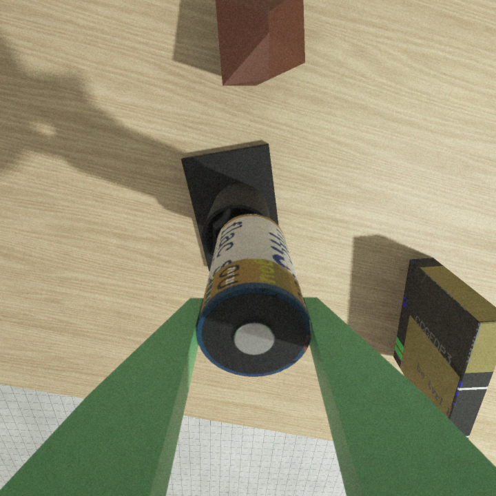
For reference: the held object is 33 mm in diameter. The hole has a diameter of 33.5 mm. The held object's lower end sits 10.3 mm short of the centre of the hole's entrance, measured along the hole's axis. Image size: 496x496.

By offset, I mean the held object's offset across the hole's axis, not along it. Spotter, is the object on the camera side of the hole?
Yes
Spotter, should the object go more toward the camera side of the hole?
No
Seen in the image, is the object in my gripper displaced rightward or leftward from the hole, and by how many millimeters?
Rightward, 6.9 mm
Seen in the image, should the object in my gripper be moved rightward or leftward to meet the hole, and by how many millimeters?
Leftward, 6.9 mm
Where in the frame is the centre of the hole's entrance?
(237, 239)
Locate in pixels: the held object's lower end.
(251, 245)
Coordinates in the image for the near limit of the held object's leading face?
(253, 213)
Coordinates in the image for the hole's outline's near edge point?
(238, 208)
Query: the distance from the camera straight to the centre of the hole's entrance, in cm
14.6 cm
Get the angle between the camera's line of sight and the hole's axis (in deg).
24°
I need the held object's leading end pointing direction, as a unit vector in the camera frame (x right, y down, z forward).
[0.00, -0.42, 0.91]
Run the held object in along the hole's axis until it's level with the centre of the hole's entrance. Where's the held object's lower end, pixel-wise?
(251, 237)
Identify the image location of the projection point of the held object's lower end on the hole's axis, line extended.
(236, 247)
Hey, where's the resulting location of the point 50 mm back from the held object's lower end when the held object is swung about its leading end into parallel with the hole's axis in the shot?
(251, 312)
